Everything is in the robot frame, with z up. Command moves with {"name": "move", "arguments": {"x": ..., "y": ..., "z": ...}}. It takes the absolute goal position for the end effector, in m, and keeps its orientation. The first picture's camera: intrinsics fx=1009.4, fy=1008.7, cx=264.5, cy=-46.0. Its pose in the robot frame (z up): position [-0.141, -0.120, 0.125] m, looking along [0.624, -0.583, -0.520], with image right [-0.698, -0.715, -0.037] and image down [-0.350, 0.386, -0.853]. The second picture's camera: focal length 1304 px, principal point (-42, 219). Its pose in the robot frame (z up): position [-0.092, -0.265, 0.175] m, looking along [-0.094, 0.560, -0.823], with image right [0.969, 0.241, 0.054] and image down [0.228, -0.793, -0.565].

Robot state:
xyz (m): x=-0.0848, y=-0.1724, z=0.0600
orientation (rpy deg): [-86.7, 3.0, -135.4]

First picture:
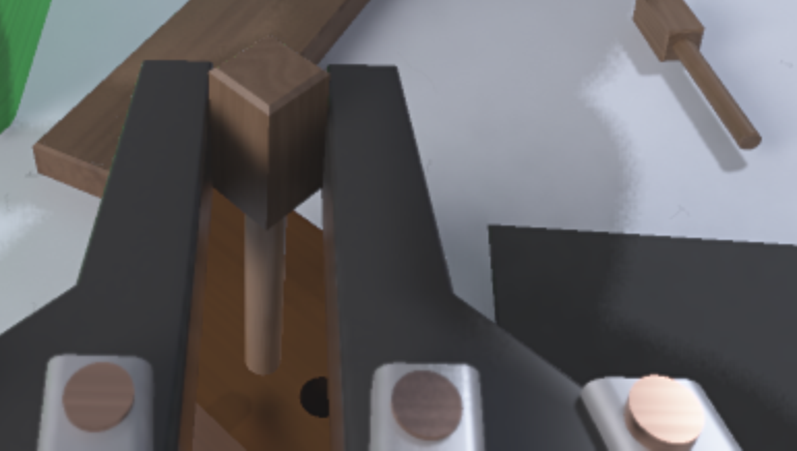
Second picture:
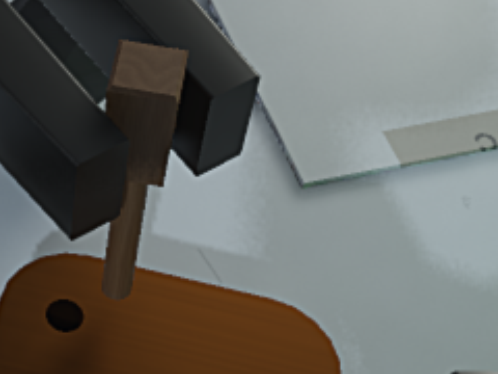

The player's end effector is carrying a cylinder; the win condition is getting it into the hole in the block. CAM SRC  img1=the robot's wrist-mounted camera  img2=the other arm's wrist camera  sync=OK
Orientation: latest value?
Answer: [-86.7, 3.0, -135.4]

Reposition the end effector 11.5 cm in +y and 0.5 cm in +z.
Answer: {"name": "move", "arguments": {"x": -0.0848, "y": -0.0574, "z": 0.0650}}

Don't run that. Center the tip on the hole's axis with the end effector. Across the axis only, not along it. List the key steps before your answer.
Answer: Now at x=-0.0848, y=-0.1724, z=0.0600
Move by x=-0.0059, y=-0.0034, z=0.0000
x: -0.0848 - 0.0059 = -0.0907
y: -0.1724 - 0.0034 = -0.1758
z: 0.0600 + 0.0000 = 0.0600
=> {"name": "move", "arguments": {"x": -0.0907, "y": -0.1758, "z": 0.0600}}
